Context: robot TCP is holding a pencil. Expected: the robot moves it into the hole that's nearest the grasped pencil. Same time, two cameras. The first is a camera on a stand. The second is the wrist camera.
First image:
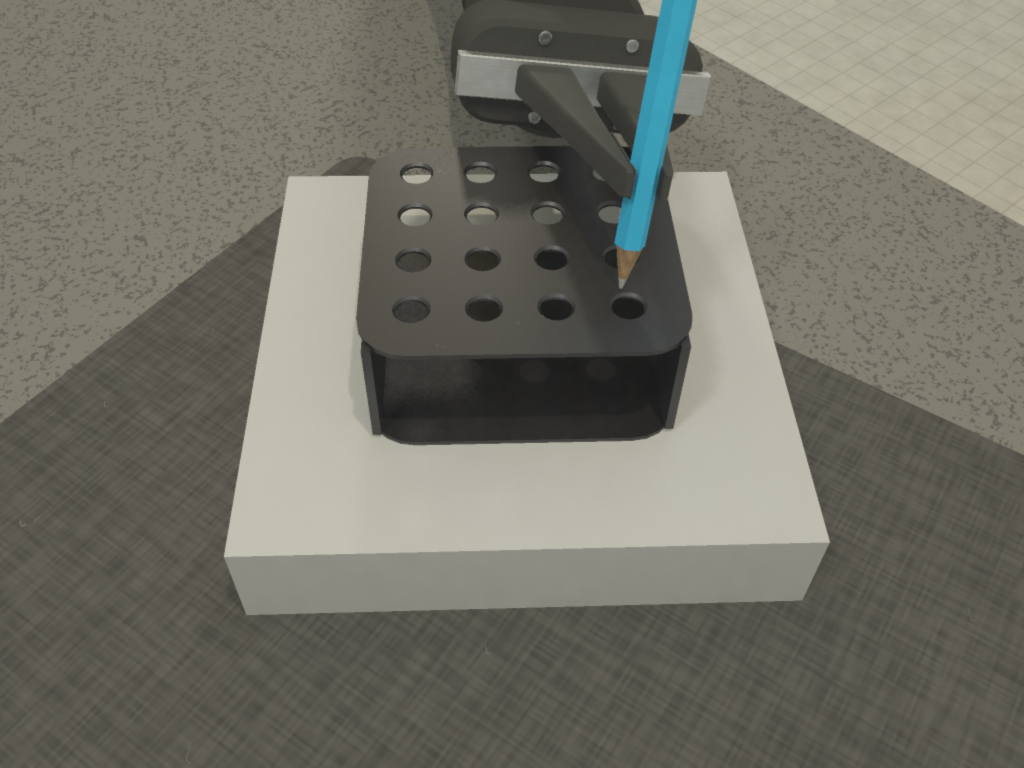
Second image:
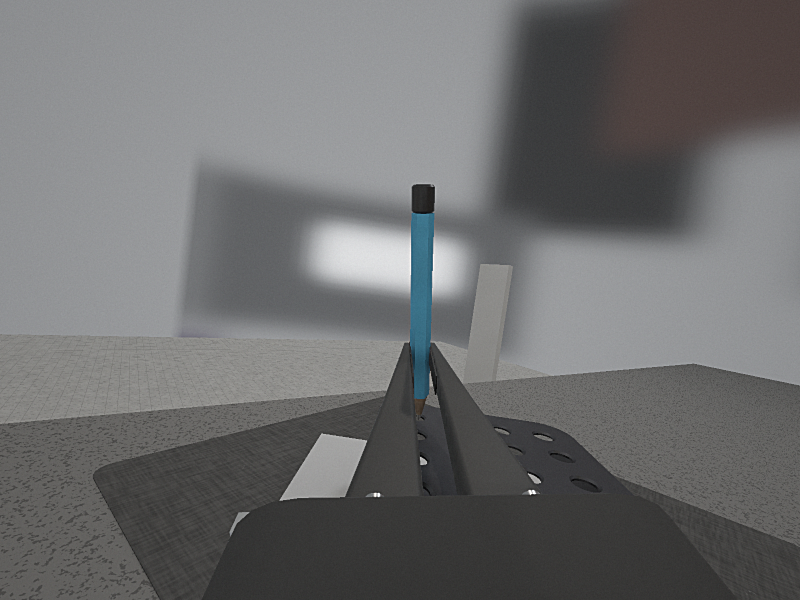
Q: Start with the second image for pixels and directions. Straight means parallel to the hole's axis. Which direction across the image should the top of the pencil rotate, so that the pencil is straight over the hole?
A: Right
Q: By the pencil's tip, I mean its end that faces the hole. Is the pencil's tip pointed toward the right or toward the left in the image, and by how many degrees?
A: Toward the right, 6°
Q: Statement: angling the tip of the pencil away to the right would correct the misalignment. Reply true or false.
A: false
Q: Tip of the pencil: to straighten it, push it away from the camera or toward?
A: Toward
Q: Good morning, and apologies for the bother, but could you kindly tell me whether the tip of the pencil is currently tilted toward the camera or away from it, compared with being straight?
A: Away
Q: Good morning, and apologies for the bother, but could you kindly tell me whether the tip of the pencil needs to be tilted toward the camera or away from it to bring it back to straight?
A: Toward
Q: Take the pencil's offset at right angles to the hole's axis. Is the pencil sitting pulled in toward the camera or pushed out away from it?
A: Pulled in toward the camera, 6.9 mm.
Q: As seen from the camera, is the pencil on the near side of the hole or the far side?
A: near
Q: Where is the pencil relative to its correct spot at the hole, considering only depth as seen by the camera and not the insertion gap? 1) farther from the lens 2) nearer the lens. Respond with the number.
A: 2
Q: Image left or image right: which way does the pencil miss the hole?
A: Image right
